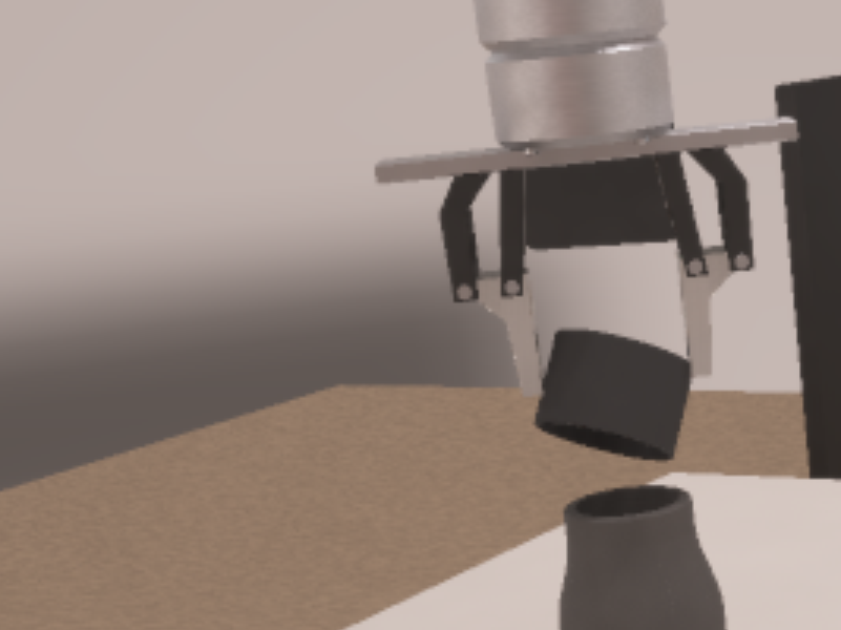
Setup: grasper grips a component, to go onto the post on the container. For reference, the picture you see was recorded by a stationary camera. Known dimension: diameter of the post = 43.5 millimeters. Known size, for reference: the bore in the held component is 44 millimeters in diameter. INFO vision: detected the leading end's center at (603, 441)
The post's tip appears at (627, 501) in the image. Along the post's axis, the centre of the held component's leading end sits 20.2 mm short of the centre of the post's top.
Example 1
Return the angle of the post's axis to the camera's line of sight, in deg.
76°
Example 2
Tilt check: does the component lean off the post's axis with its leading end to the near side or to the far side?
Near side
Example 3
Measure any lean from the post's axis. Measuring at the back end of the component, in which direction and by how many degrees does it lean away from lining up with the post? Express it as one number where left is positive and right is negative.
-21°
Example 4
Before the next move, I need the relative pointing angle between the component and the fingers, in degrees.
30°
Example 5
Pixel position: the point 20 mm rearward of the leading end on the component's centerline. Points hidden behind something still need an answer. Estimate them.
(617, 383)
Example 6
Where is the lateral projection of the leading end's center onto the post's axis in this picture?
(619, 442)
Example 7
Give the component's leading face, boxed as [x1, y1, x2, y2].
[534, 421, 672, 461]
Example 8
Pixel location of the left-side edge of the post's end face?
(565, 509)
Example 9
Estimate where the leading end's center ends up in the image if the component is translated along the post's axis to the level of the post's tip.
(611, 500)
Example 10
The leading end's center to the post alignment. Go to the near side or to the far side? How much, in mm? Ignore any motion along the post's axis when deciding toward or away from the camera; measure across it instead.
Hard to tell from this view: somewhere between 8.0 mm to the near side and 10.0 mm to the far side. I'd look again from closer, or from another side.
